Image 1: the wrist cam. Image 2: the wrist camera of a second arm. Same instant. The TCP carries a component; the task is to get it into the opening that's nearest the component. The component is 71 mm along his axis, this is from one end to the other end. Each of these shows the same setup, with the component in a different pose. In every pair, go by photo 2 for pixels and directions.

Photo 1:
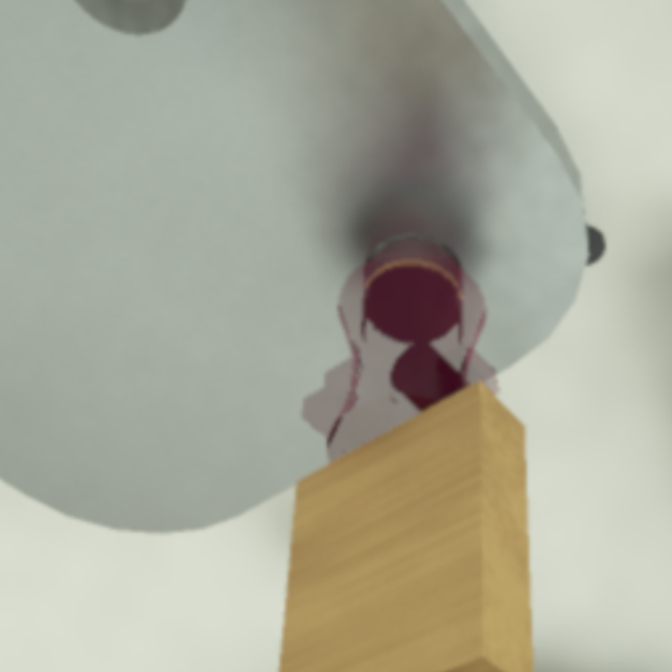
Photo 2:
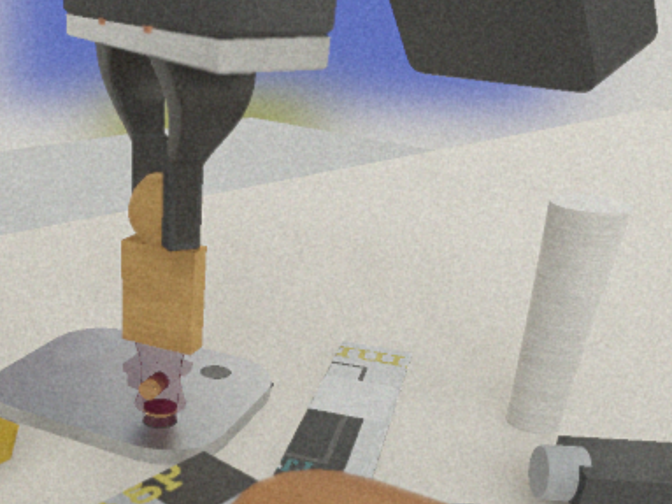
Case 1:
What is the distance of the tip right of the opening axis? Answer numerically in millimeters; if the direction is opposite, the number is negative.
0

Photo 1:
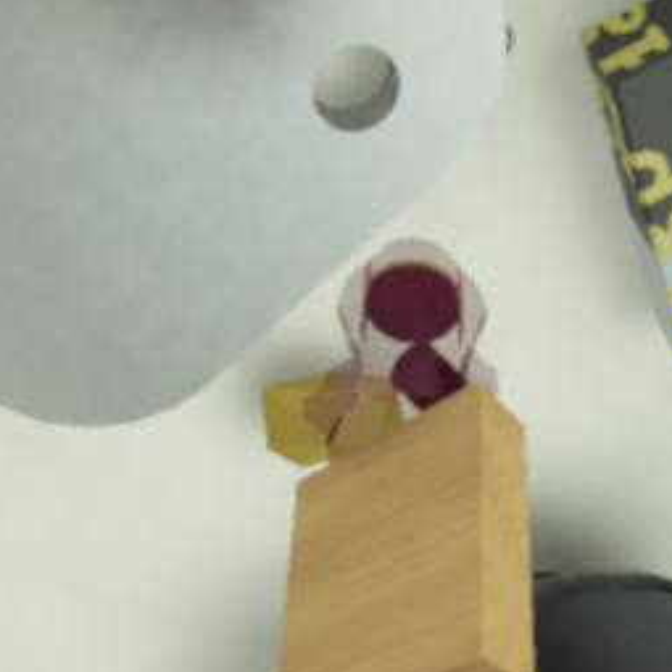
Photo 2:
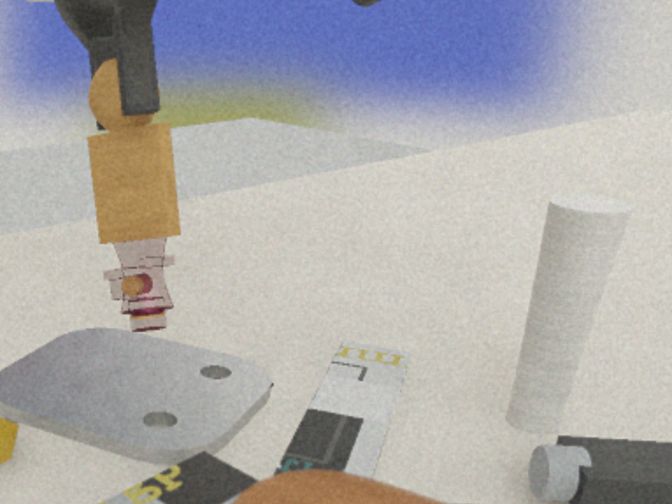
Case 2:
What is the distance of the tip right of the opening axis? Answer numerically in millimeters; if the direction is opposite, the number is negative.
-4

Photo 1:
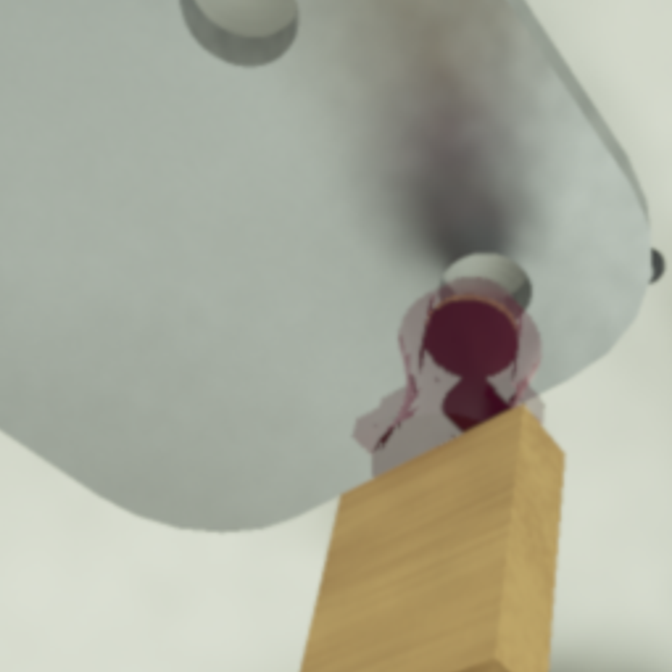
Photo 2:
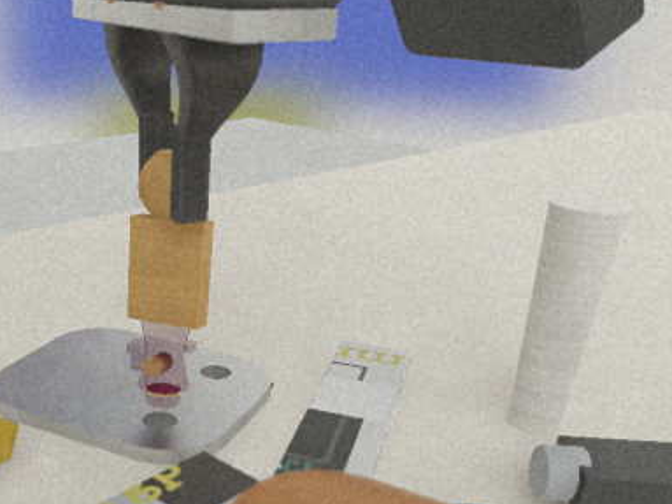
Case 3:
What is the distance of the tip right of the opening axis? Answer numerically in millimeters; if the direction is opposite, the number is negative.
1

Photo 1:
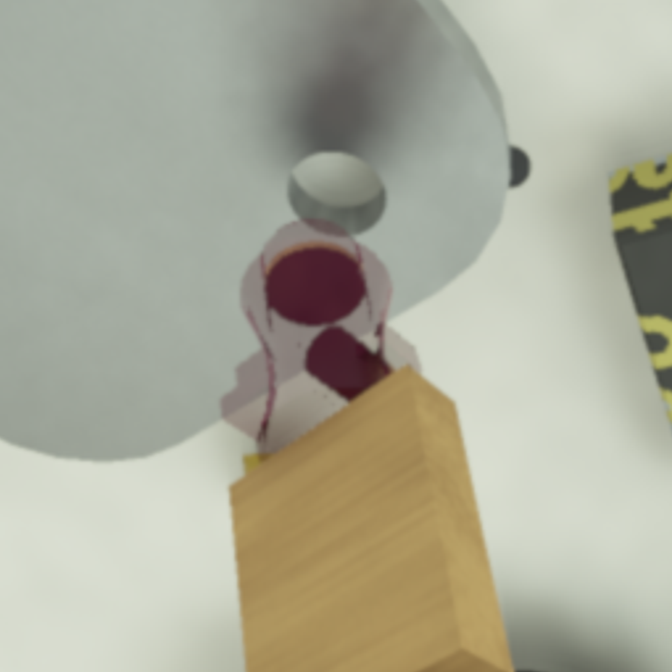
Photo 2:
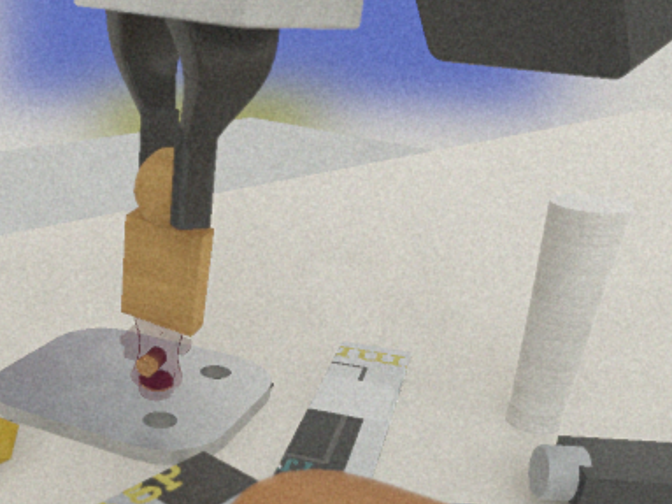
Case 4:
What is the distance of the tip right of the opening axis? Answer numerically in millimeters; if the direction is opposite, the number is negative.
-1

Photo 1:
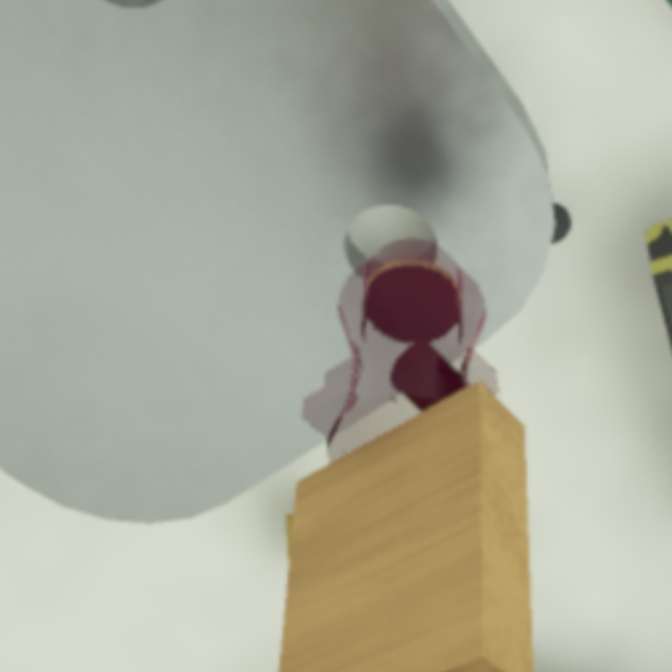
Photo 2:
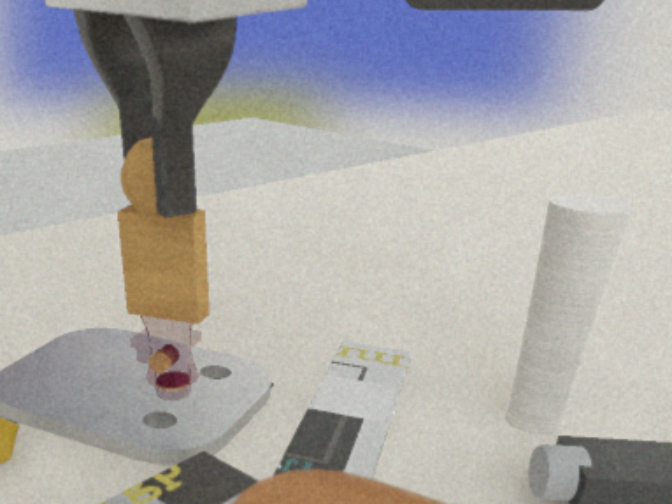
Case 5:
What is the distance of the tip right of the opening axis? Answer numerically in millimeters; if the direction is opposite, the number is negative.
4
